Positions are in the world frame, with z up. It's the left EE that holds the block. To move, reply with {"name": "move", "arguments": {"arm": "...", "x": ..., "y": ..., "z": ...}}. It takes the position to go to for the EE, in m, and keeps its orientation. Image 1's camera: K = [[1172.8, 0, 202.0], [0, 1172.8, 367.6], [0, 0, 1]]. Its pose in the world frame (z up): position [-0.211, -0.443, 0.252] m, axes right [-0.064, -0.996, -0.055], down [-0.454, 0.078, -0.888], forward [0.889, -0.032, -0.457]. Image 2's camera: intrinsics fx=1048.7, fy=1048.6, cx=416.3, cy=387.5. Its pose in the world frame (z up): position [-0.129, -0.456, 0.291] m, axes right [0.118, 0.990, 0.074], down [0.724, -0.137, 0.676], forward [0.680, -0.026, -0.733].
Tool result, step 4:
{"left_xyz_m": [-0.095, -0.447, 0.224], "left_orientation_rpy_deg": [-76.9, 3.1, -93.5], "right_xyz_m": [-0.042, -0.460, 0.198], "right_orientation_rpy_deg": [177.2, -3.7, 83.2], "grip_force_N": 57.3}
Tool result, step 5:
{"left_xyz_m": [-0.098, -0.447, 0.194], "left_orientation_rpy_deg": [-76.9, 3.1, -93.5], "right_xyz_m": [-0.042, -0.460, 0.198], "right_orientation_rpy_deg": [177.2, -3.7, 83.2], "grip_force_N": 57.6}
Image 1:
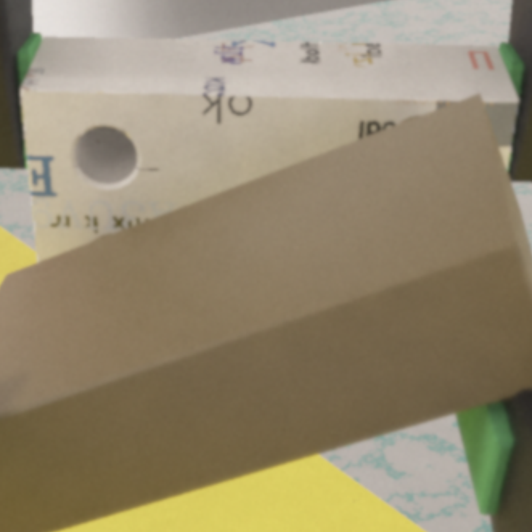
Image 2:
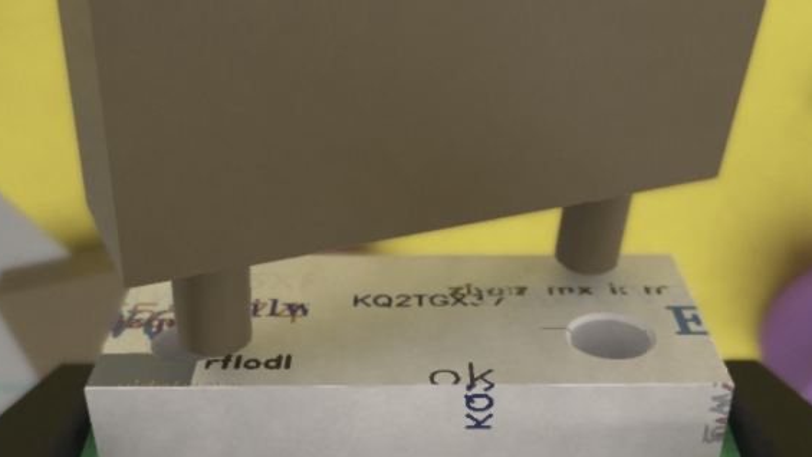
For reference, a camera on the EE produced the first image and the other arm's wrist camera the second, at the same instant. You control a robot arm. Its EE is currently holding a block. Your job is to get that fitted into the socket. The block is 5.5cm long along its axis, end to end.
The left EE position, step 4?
[-0.095, -0.447, 0.224]
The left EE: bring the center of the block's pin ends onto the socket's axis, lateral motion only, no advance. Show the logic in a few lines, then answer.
Now at [-0.098, -0.447, 0.194]
Move by [-0.001, -0.002, 0.005]
x: -0.098 - 0.001 = -0.099
y: -0.447 - 0.002 = -0.449
z: 0.194 + 0.005 = 0.199
Answer: {"name": "move", "arguments": {"arm": "left", "x": -0.099, "y": -0.449, "z": 0.199}}
